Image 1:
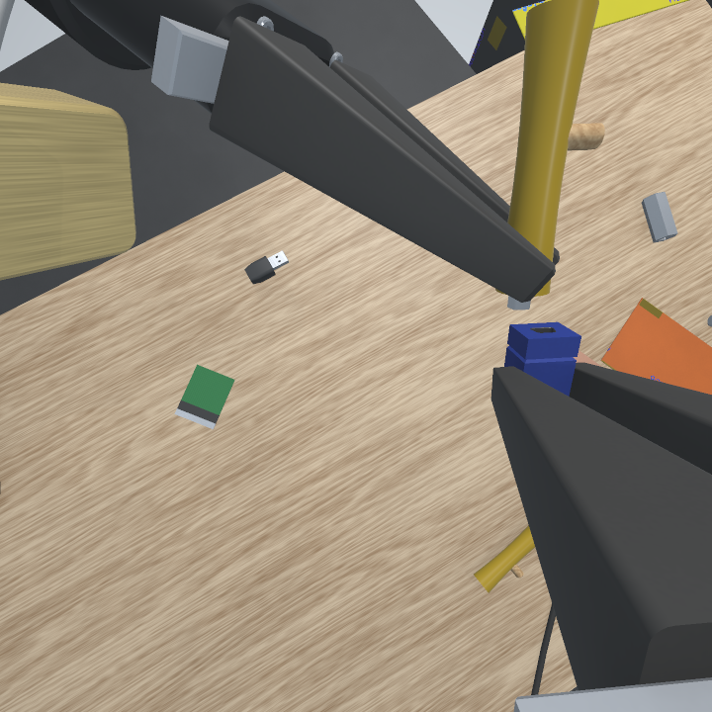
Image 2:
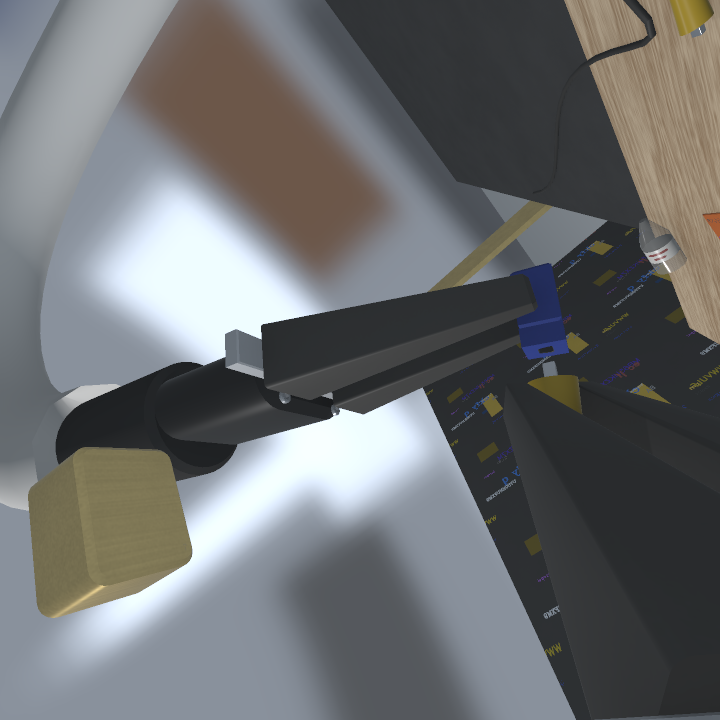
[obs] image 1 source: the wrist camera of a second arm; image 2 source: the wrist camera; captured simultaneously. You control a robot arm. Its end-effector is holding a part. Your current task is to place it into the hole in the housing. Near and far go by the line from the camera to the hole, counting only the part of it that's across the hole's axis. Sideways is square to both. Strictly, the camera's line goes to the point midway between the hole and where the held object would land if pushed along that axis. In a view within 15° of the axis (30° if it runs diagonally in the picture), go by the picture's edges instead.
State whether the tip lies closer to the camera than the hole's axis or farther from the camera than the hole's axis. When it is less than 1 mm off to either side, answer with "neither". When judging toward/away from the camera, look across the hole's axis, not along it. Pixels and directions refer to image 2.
closer
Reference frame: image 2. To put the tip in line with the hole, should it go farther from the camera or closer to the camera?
farther
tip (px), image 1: (519, 308)
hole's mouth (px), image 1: (544, 330)
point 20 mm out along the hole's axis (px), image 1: (556, 257)
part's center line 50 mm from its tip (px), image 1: (550, 90)
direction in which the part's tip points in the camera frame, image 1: [0.03, 0.91, 0.41]
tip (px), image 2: (549, 364)
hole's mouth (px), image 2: (545, 350)
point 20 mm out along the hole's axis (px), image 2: (557, 414)
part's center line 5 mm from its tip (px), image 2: (552, 381)
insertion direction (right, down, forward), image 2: [-0.04, -0.96, 0.29]
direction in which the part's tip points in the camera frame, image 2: [-0.04, -0.96, 0.29]
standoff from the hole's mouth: 0.7 cm
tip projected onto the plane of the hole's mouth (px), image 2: (545, 342)
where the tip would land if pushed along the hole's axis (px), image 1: (516, 330)
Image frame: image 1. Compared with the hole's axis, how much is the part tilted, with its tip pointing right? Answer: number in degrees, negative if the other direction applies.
0
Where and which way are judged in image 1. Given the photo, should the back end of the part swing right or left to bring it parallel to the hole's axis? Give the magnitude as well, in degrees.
0°
